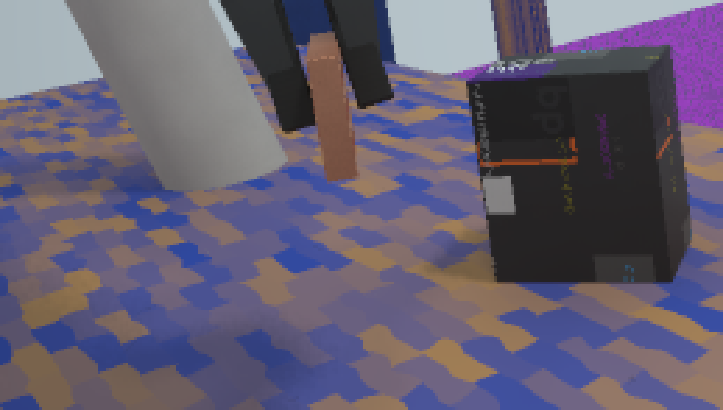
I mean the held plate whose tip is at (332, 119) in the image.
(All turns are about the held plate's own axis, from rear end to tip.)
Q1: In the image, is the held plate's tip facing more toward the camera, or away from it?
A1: toward

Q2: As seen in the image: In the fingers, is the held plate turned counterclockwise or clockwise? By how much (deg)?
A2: 8° clockwise

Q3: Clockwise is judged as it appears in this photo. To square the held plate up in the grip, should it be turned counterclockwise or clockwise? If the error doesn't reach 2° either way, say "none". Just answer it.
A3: counterclockwise

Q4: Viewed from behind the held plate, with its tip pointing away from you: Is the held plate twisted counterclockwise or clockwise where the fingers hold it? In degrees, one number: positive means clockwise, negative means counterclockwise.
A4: -8
